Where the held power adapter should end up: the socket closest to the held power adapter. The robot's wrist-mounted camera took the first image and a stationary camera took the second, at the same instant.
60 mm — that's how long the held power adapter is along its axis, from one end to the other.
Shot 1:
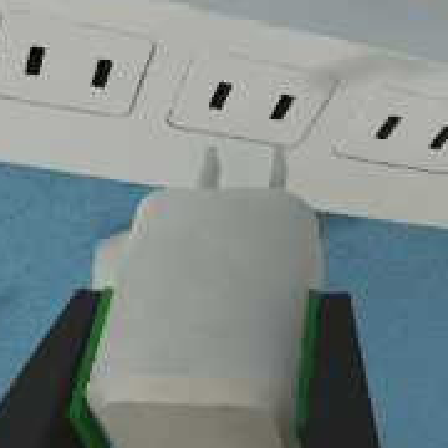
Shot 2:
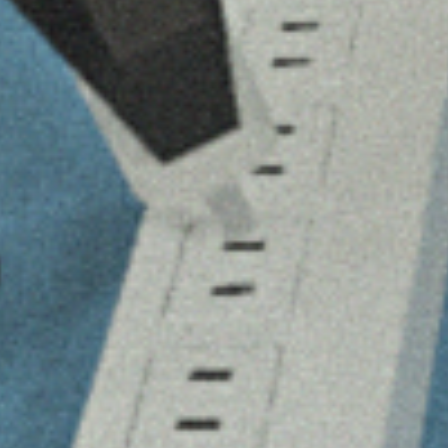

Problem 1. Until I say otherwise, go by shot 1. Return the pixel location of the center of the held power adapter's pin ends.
(248, 157)
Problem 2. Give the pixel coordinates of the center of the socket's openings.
(251, 101)
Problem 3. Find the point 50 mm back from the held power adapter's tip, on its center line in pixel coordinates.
(204, 384)
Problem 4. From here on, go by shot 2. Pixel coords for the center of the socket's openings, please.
(238, 267)
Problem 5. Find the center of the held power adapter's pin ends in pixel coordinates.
(229, 211)
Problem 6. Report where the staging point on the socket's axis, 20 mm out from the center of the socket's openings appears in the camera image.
(218, 176)
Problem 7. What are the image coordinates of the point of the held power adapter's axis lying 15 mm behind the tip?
(202, 156)
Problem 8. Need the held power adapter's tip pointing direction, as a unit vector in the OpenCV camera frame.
[0.17, 0.59, 0.79]
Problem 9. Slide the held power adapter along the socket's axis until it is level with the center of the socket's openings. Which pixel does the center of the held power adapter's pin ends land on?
(242, 271)
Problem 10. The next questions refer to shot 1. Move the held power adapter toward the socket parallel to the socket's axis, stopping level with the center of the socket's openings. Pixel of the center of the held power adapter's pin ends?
(244, 103)
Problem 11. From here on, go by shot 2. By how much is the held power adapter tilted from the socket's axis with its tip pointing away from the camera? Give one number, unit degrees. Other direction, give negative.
12
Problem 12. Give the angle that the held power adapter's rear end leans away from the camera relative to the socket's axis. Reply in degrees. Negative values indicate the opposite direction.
-12
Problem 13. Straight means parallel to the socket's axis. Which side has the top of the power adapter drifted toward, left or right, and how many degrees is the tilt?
Left, 10°
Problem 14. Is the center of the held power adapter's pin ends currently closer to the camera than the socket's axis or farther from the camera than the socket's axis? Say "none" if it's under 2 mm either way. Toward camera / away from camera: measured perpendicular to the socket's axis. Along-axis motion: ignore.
none
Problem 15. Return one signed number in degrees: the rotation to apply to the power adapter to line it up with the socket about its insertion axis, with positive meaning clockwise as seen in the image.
27
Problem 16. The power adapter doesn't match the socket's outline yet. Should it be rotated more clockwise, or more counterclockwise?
It should be rotated more clockwise.
